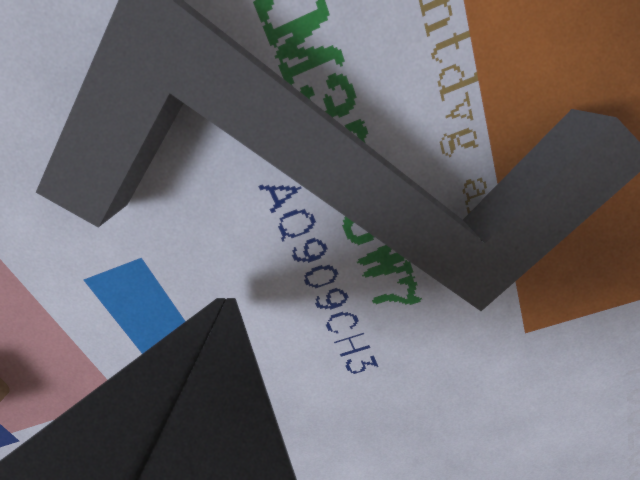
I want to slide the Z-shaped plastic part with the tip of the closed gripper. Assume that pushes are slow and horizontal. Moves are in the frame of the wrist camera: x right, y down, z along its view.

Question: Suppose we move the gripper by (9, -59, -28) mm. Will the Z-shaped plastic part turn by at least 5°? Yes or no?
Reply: Yes
